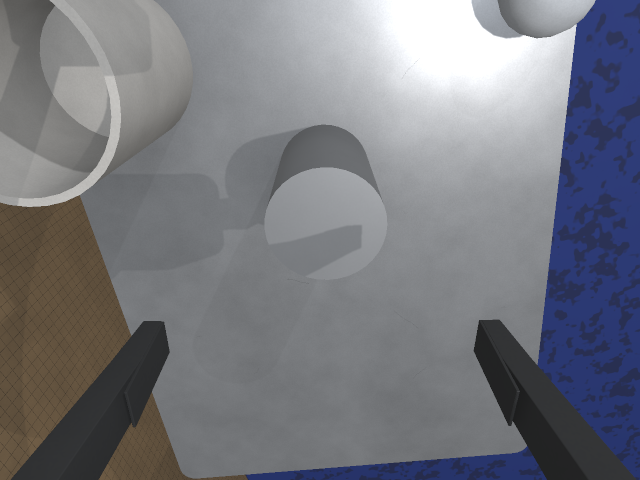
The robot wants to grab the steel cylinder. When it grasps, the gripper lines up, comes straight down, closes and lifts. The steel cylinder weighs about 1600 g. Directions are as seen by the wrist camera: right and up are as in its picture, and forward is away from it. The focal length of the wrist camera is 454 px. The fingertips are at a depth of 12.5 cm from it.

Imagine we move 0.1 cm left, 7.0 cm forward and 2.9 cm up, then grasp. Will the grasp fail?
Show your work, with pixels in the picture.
Open fingertips: (218, 233) and (416, 232)
Their height above the table: 9.4 cm
Way in: clear.
Between the pads: nothing. They close 0.7 cm short of it.
Answer: Yes
